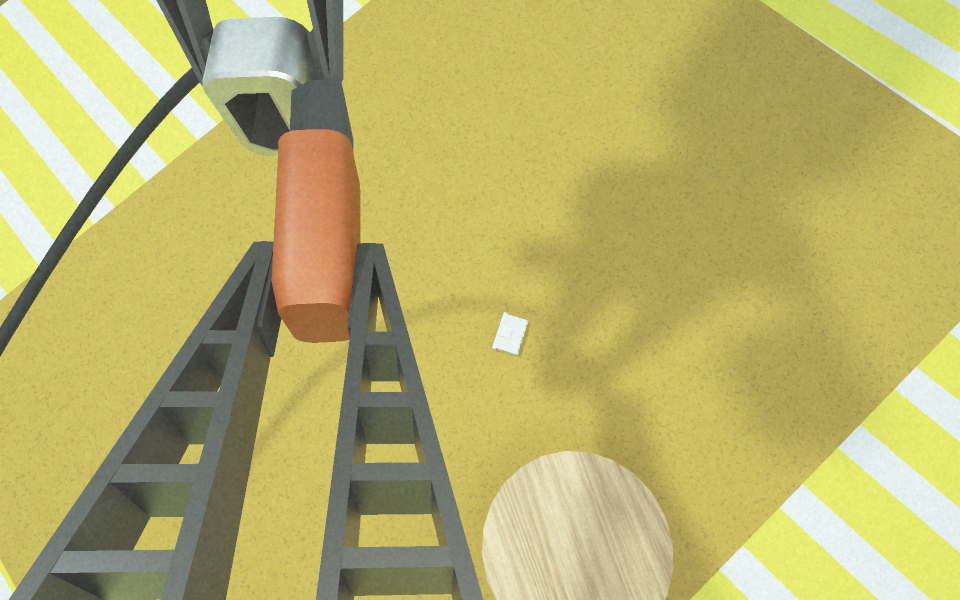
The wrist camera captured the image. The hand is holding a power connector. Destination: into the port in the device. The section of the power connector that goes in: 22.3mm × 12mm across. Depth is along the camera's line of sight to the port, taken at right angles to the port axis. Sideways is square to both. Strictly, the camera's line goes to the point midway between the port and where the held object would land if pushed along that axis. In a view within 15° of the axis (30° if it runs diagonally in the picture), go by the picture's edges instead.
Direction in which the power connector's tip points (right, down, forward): [-0.08, -0.92, 0.38]
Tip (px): (323, 111)

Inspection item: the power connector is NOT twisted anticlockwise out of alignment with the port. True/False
True

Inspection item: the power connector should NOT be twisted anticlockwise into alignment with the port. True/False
False

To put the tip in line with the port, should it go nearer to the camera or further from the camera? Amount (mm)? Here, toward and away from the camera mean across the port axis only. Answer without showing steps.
12.8 mm further

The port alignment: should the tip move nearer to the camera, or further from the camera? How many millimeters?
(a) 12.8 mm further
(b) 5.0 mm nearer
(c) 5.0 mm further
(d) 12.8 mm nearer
a
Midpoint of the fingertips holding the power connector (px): (322, 259)
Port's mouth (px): (261, 123)

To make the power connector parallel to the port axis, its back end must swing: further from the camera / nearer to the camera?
Further
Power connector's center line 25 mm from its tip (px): (321, 197)
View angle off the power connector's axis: 51°
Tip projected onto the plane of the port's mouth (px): (323, 105)
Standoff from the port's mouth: 1.5 mm
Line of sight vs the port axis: 55°
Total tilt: 5°
